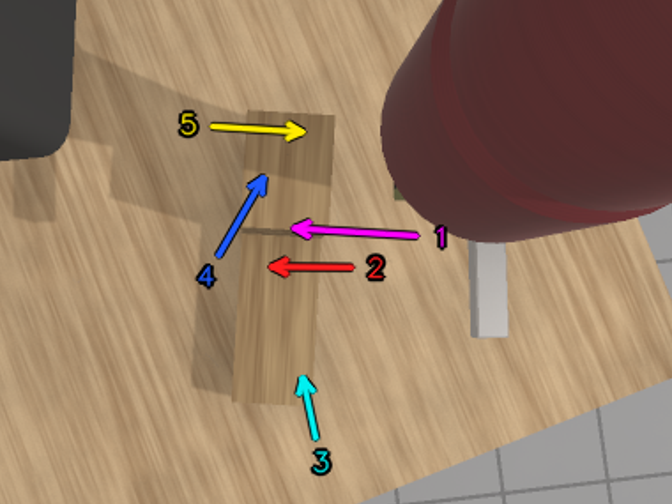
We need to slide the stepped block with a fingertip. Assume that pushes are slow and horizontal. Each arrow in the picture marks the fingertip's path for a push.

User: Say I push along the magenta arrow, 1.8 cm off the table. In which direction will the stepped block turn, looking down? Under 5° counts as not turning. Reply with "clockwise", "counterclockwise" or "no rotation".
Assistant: no rotation
